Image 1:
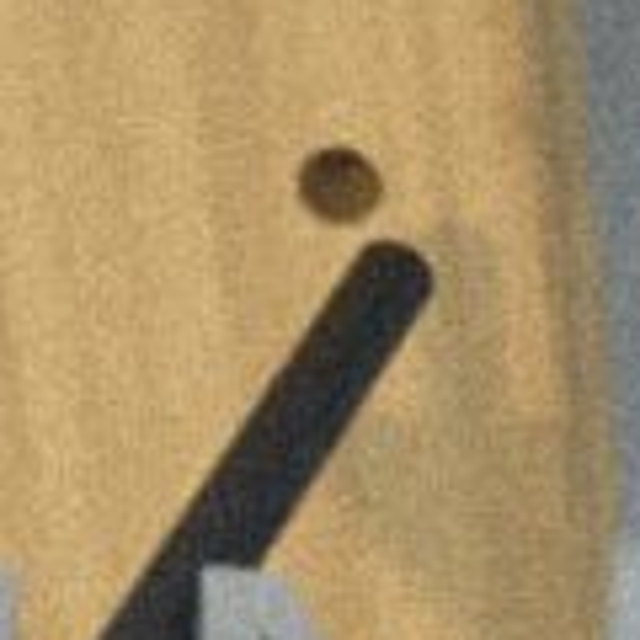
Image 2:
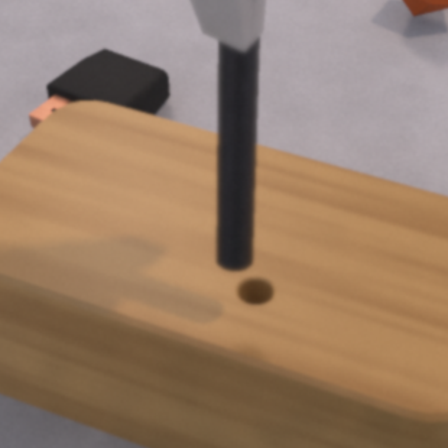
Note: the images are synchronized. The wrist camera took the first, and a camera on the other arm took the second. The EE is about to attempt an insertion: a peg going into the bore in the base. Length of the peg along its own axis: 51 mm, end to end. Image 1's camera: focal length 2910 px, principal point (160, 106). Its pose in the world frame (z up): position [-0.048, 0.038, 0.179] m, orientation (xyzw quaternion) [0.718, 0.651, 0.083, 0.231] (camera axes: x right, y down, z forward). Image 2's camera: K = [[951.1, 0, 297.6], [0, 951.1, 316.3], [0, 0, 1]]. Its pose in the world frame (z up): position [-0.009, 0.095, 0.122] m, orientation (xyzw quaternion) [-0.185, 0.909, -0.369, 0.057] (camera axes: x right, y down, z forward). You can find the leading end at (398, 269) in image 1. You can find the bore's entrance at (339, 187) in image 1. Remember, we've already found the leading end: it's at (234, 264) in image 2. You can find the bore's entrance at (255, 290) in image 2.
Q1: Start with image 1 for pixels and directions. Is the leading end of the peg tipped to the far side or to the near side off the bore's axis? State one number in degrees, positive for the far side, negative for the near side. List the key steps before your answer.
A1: Leading end at (398, 269)
20 mm back along its center line: (255, 487)
If it were straight, that would be at (353, 464)
The difference has a component of 55.4 px to the far side
At about 16.41 px/mm, that's 55.4 / 16.41 = 3.4 mm
Its rear end leans asin(3.4 / 20) = 10° that way, so its leading end points to the near side
Answer: -10
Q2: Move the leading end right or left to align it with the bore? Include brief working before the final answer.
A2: Leading end at (398, 269), bore at (339, 187)
Gap along the axis ≈ 8.0 mm
Pushed straight in, it lands at (413, 202)
Its miss has a component of 74.6 px right
Scale that way ≈ 17.09 px/mm
Offset = 74.6 / 17.09 = 4.4 mm
Answer: Left
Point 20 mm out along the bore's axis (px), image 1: (291, 363)
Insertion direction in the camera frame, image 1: [0.18, -0.44, 0.88]
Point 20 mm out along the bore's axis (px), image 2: (255, 175)
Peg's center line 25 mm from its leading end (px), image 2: (238, 74)
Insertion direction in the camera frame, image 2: [-0.03, 0.69, 0.72]
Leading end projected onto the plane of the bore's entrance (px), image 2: (235, 308)
